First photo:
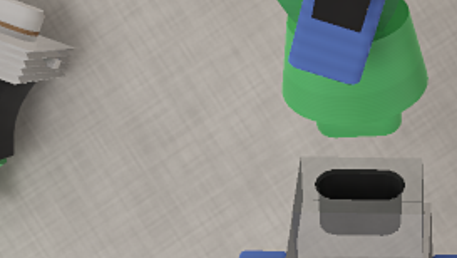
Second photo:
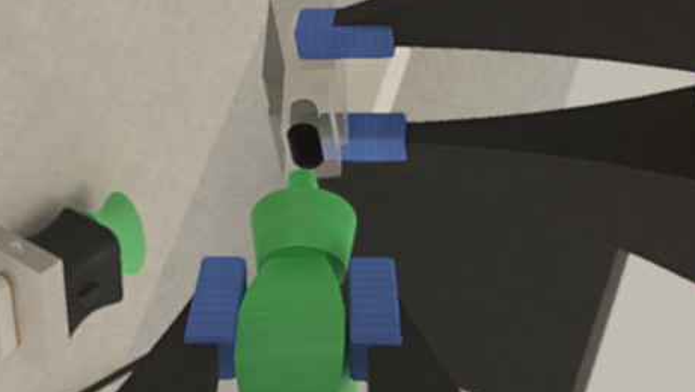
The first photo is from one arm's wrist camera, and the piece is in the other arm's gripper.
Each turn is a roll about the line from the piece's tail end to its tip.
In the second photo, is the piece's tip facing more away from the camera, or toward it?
away
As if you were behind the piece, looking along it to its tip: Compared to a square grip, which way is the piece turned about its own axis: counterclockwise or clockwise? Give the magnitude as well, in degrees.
counterclockwise, 8 degrees
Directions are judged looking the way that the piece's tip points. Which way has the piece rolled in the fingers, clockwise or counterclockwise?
counterclockwise
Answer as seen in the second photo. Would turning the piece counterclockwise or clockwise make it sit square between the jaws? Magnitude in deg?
clockwise, 8 degrees
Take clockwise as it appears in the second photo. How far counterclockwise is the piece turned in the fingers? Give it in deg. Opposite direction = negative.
8
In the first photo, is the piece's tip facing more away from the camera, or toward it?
away
